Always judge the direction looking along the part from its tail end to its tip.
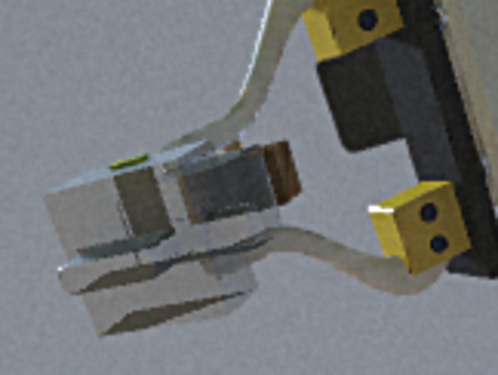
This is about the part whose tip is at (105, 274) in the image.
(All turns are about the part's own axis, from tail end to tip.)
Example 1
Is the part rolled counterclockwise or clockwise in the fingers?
Counterclockwise
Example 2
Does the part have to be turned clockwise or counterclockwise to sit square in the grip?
Clockwise
